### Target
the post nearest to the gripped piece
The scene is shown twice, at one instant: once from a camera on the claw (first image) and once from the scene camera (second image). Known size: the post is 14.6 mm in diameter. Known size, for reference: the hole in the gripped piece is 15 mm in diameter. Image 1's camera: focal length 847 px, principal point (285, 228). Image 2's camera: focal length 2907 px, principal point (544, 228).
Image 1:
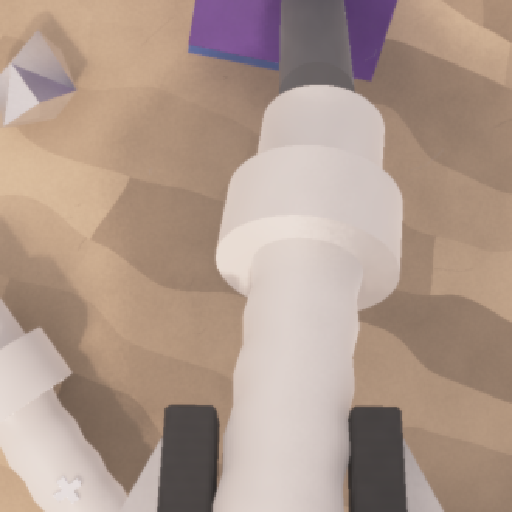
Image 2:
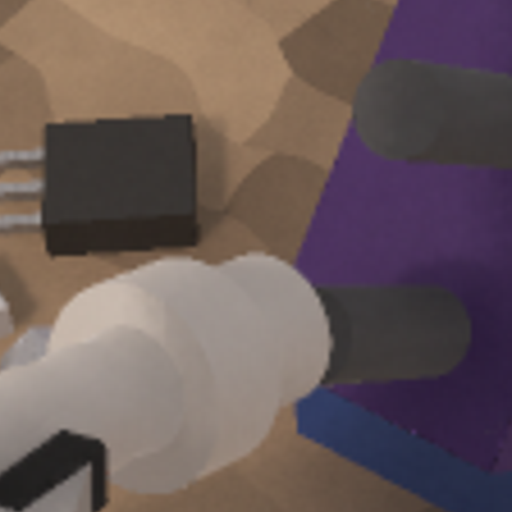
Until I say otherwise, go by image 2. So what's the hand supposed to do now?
Tilt the gripped piece's rear end 14° toward the top of the picture and 10° to the near side, pivoting on its leading end. Shift the gripped piece 1.4 mm toward the bottom of the picture and 1.2 mm to the far side. Then push it straight on.
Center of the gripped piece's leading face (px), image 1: (323, 127)
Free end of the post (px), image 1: (316, 95)
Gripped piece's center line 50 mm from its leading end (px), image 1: (293, 385)
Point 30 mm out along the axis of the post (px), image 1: (321, 188)
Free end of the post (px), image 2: (308, 336)
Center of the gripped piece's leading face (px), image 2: (268, 328)
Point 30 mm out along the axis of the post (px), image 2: (204, 341)
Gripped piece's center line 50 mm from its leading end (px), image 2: (30, 434)
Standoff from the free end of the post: 13.9 mm
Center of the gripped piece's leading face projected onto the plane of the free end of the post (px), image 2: (314, 326)
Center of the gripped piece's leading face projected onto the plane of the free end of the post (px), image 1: (321, 88)

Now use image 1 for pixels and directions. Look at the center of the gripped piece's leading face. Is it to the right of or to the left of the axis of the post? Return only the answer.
Right

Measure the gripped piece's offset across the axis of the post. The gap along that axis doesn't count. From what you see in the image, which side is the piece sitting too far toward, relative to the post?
The right
